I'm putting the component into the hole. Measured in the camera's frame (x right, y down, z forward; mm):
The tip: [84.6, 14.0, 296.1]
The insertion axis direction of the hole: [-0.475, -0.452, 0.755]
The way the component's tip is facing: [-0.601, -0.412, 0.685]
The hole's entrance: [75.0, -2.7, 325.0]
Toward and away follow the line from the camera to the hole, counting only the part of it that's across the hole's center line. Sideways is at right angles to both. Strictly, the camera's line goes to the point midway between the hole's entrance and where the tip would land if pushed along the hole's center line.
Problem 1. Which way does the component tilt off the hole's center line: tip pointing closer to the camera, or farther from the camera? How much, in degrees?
6.6 degrees closer
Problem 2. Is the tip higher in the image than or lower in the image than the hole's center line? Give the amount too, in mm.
4.3 mm lower
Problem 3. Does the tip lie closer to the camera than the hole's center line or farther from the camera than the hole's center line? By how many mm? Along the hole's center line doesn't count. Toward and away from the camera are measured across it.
6.1 mm closer
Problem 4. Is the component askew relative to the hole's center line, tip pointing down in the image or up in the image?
Down
